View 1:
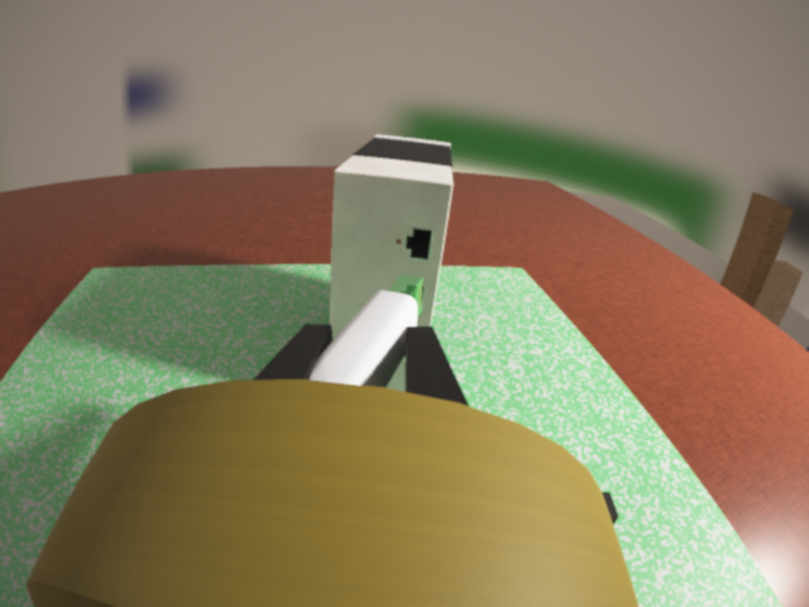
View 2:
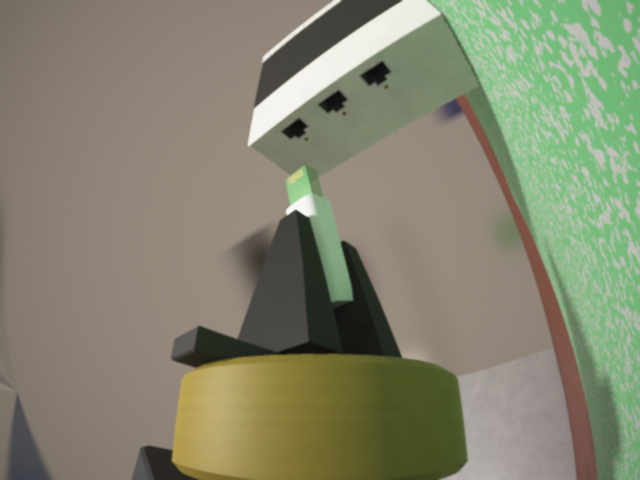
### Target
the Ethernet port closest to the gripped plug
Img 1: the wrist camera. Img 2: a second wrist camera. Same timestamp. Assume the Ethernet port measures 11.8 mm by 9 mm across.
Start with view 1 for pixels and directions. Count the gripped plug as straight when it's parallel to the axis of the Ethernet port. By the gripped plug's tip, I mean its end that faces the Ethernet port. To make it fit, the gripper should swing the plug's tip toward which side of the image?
Left
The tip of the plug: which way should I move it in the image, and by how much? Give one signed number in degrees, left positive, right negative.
14°
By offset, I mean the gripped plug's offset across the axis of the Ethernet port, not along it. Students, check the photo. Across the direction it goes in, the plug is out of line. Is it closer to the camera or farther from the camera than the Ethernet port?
Farther
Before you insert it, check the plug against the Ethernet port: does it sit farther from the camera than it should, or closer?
Farther
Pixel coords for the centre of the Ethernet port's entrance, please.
[421, 244]
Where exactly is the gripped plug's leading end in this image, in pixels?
[411, 292]
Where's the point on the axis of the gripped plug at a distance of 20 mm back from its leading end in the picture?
[388, 324]
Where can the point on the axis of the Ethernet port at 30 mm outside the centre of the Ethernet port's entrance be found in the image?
[416, 279]
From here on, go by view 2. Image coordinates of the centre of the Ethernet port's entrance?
[294, 128]
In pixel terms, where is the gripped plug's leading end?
[300, 174]
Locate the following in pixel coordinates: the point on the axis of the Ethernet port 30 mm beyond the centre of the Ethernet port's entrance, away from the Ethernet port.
[294, 171]
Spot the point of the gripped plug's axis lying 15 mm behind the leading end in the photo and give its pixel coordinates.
[307, 205]
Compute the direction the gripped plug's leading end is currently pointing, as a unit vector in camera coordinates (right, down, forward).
[-0.21, -0.90, 0.39]
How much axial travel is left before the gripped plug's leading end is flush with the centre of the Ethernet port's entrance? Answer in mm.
33 mm
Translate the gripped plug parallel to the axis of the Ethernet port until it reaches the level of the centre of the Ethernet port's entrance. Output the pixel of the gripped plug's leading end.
[300, 126]
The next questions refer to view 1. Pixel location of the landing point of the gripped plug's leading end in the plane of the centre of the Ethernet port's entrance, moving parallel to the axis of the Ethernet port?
[417, 251]
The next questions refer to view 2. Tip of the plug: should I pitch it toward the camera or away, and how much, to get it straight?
Away, 10°
